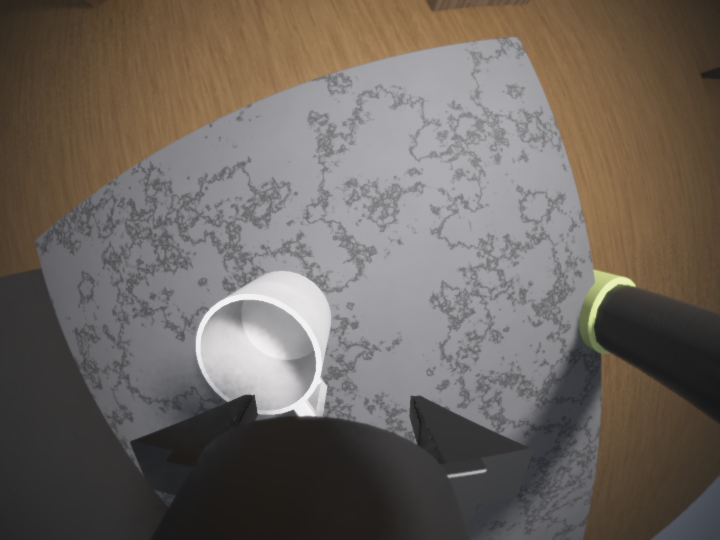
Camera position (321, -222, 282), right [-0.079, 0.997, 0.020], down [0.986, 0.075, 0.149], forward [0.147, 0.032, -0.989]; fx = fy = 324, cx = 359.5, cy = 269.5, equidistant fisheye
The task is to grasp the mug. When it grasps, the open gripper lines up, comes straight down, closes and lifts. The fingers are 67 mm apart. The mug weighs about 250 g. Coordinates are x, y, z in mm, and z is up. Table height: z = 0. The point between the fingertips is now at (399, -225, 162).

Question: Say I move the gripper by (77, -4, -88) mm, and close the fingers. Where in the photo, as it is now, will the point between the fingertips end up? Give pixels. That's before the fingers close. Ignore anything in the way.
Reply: (328, 427)

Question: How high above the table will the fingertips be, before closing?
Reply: 74 mm

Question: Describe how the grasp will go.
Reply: It slips out as the fingers close.

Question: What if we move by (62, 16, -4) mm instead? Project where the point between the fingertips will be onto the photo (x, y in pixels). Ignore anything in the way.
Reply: (358, 496)

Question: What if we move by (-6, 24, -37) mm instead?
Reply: (381, 363)

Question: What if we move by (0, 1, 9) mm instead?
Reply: (333, 420)

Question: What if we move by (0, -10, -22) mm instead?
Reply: (314, 382)
